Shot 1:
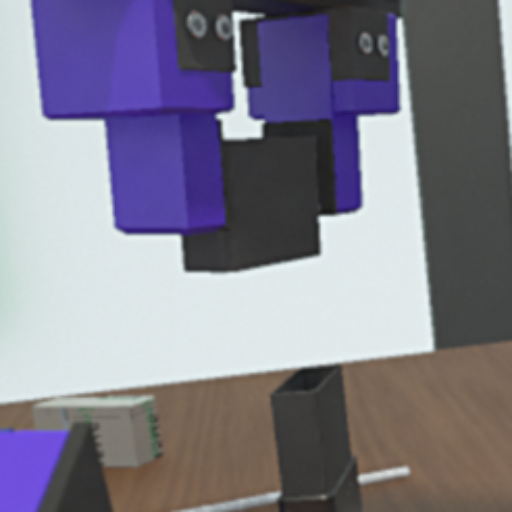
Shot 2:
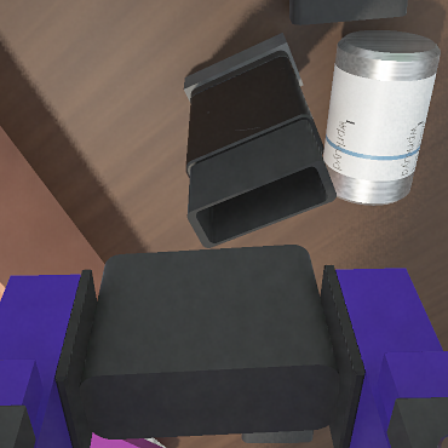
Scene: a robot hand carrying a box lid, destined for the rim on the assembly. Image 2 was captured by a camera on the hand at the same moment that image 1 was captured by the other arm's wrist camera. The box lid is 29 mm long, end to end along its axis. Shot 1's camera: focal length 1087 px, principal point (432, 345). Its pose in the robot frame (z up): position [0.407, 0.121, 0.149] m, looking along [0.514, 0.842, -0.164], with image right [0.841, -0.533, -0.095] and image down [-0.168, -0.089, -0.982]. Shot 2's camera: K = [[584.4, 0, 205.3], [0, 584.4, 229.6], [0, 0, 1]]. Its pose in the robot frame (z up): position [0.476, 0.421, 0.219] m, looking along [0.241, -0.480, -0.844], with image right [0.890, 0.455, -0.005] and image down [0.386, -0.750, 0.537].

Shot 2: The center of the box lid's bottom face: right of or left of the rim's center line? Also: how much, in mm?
Left, 12.3 mm

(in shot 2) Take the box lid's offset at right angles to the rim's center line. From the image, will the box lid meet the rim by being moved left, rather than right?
No

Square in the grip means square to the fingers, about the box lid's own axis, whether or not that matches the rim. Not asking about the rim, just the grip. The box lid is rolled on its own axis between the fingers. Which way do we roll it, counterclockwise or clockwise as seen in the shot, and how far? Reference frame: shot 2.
Clockwise, 3°

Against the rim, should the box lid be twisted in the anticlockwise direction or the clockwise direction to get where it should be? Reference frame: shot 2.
anticlockwise

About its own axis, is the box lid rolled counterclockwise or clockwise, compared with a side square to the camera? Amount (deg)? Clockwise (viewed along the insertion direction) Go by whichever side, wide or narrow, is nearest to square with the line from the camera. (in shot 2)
Counterclockwise, 3 degrees

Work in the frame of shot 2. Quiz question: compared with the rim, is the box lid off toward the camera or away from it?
Toward it

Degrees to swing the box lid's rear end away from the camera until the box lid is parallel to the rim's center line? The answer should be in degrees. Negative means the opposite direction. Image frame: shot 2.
-3

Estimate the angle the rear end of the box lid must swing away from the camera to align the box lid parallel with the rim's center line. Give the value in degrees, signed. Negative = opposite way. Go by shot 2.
-3

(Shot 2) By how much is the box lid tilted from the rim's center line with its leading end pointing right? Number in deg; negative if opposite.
-1

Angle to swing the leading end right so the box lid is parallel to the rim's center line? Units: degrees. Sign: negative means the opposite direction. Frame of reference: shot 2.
1
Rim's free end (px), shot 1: (307, 378)
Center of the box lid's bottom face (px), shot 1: (255, 263)
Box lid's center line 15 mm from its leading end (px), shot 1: (251, 199)
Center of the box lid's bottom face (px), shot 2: (208, 280)
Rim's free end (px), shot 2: (261, 206)
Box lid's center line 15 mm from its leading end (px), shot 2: (209, 337)
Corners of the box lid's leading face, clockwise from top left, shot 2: (101, 254), (310, 242), (307, 304), (114, 314)
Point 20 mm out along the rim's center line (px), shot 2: (268, 254)
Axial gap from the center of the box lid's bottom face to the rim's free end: 30.5 mm
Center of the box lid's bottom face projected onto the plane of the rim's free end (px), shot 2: (208, 201)
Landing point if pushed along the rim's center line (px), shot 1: (271, 389)

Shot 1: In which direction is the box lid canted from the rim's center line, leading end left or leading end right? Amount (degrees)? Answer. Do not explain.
Left, 3 degrees

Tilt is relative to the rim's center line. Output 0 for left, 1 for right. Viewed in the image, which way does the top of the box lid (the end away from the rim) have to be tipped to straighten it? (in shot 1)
0
